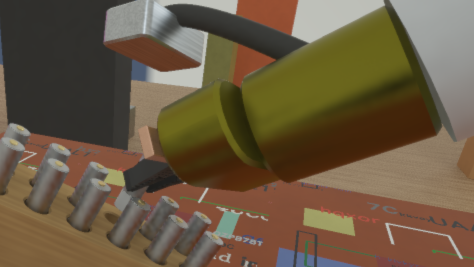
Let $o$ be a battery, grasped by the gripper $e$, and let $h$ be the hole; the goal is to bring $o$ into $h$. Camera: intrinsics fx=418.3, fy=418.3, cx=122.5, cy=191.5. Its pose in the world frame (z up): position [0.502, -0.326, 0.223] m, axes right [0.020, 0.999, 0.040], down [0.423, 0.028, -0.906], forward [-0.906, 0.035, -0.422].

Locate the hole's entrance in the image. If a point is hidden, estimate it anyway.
(115, 219)

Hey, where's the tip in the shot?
(123, 208)

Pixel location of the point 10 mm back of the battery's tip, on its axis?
(130, 196)

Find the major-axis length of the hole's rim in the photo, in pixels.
23 px

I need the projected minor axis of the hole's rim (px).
9 px

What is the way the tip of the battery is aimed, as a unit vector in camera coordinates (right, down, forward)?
[-0.48, 0.81, 0.33]

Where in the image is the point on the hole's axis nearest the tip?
(122, 207)

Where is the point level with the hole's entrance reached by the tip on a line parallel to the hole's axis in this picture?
(116, 219)

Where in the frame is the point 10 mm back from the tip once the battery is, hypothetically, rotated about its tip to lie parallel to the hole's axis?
(130, 196)

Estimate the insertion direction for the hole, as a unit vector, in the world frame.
[0.03, -0.45, -0.89]

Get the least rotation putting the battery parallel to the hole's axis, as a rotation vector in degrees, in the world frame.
[0, 0, 0]

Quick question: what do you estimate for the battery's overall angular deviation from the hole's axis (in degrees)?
0°
